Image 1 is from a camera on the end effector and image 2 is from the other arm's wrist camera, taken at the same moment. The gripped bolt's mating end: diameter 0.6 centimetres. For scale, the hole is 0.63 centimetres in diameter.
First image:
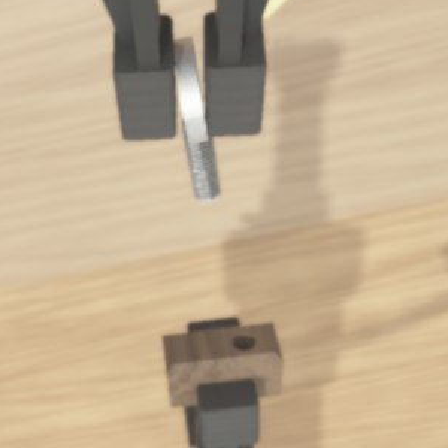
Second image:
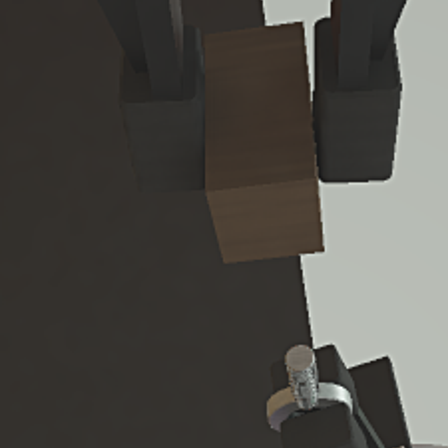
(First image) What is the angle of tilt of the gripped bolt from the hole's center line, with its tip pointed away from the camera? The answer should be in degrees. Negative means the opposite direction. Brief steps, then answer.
If it were straight, the gripped bolt would be seen about 53° from end-on
It's seen about 53° from end-on
Its tail end leans 53 - 53 = 0°
=> 0

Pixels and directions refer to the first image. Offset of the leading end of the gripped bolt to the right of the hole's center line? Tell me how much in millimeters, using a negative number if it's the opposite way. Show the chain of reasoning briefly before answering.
Tip at (207, 193), hole at (243, 341)
Gap along the axis ≈ 48.0 mm
Pushed straight in, it lands at (212, 343)
Its miss has a component of 31.0 px to the left
Scale that way ≈ 3.82 px/mm
Offset = 31.0 / 3.82 = 8.1 mm
=> -8.1

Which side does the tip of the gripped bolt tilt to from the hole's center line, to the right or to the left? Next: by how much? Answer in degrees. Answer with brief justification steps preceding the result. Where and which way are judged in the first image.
Tip at (207, 193)
30 mm back along its center line: (185, 59)
If it were straight, that would be at (202, 57)
The difference has a component of 16.7 px to the left
At about 5.55 px/mm, that's 16.7 / 5.55 = 3.0 mm
Its tail end leans asin(3.0 / 30) = 6° that way, so its tip points to the right
=> Right, 6 deg
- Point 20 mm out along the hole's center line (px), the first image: (244, 286)
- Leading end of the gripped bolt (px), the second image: (300, 357)
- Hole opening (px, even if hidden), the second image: (275, 217)
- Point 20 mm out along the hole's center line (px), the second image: (290, 301)
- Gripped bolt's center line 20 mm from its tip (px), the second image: (308, 402)
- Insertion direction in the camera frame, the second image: [-0.13, -0.46, -0.88]
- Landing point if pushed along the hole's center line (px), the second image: (268, 177)

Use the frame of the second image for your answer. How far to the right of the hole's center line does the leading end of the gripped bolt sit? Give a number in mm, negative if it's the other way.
0.0
